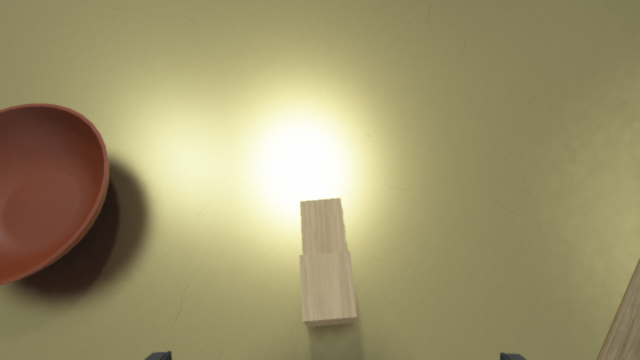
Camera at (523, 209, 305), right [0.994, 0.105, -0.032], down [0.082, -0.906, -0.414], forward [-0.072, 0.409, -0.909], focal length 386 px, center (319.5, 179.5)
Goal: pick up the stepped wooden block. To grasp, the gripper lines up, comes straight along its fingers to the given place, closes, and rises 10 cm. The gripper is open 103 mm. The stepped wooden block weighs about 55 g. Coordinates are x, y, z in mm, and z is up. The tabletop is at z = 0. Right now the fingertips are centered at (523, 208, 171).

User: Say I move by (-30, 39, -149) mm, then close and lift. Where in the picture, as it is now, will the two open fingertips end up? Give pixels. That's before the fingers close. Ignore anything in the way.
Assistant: (225, 291) and (369, 291)

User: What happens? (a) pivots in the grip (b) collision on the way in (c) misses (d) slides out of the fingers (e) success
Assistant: e

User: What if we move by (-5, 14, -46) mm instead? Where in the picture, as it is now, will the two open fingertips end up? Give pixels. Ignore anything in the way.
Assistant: (209, 321) and (444, 322)

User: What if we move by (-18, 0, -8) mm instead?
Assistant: (128, 351) and (433, 352)

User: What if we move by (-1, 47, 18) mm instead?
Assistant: (186, 199) and (504, 196)

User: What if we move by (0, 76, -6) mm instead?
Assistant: (225, 156) and (477, 154)

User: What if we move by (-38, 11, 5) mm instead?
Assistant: (61, 308) and (379, 308)

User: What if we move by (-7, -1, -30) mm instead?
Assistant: (184, 357) and (451, 358)

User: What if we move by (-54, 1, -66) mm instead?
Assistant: (116, 343) and (328, 343)
